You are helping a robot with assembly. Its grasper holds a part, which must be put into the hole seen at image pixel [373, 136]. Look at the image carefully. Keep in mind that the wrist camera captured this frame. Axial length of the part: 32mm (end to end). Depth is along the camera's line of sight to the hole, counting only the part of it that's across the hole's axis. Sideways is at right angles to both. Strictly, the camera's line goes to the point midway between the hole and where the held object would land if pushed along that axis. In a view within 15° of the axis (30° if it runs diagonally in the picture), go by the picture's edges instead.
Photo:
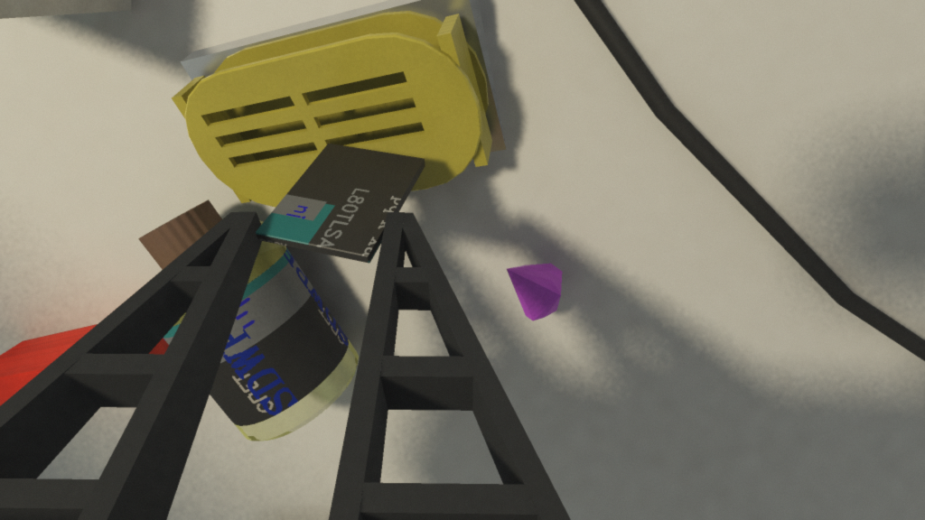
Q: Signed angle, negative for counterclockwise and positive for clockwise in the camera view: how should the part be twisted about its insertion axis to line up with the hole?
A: -15°

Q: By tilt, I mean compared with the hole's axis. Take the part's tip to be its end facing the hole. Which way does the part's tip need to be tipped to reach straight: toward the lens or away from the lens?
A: Away from the lens, by 7°.

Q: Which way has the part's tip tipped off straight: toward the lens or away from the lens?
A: Toward the lens, by 7°.

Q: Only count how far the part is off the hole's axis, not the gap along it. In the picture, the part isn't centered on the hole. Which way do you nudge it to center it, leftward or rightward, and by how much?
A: Leftward, 2 mm

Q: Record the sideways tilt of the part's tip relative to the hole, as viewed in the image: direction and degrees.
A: Right, 6°

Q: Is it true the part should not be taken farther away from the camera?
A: Yes

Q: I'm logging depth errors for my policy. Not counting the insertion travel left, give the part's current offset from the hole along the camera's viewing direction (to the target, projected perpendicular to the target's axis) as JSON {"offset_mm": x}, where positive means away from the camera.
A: {"offset_mm": 1}

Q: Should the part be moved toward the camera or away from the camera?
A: toward the camera
